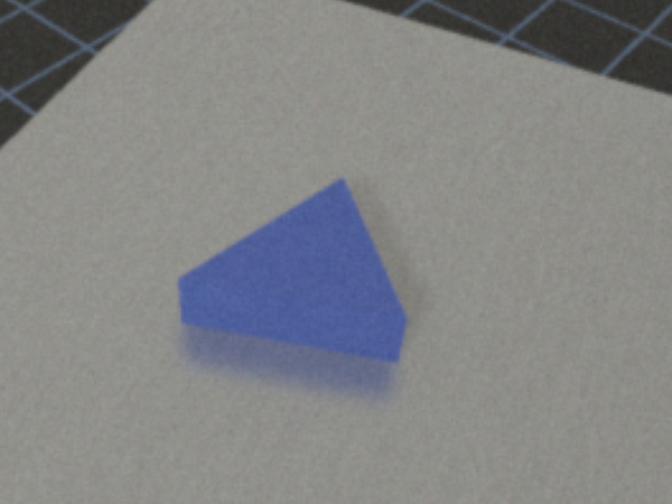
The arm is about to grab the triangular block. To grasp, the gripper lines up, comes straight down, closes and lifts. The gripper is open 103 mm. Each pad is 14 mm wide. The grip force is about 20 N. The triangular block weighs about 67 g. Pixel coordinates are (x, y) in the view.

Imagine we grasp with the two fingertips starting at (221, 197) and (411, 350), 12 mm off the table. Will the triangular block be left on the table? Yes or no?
No
